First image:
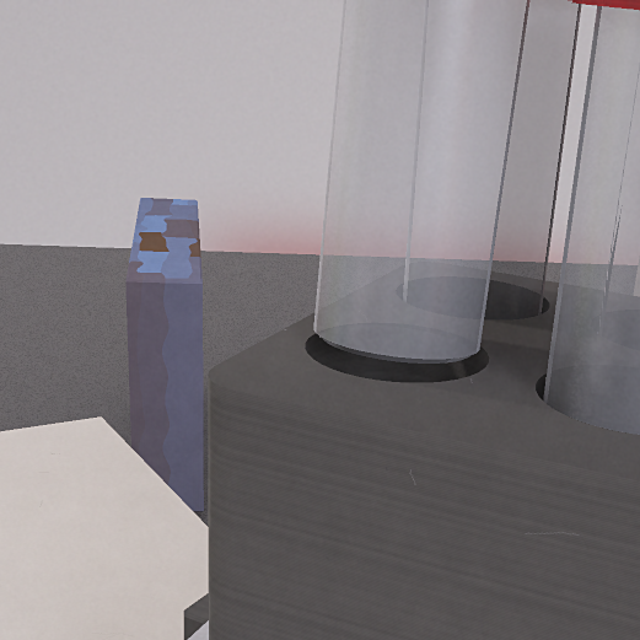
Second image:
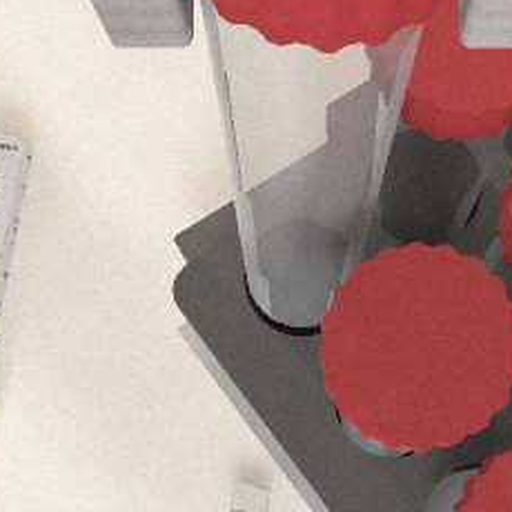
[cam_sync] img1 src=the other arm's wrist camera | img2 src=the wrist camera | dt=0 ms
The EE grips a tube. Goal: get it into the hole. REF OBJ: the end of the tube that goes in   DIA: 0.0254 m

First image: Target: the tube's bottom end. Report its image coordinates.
(396, 343)
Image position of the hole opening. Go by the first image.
(397, 350)
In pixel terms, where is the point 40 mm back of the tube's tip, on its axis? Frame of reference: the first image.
(429, 64)
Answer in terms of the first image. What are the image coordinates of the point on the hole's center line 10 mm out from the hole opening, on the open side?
(402, 286)
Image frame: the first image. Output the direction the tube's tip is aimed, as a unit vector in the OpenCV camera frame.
[-0.12, 0.93, 0.34]
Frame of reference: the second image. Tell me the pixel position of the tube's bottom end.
(300, 275)
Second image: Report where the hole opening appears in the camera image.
(302, 277)
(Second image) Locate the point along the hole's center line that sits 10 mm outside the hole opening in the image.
(299, 263)
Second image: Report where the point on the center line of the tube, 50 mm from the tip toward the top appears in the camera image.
(306, 163)
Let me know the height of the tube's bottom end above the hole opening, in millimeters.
1.2 mm
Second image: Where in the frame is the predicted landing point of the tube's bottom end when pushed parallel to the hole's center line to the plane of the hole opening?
(301, 277)
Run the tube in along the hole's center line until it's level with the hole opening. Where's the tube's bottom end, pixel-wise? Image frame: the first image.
(395, 350)
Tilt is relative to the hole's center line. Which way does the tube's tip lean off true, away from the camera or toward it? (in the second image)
Toward
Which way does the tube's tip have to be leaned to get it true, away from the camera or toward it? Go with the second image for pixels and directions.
Away
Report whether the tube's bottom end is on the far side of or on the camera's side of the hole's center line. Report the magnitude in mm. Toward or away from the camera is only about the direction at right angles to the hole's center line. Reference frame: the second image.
far side, 0.1 mm
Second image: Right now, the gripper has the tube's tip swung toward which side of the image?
Left
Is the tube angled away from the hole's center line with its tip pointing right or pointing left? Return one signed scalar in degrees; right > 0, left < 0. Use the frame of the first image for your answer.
-2
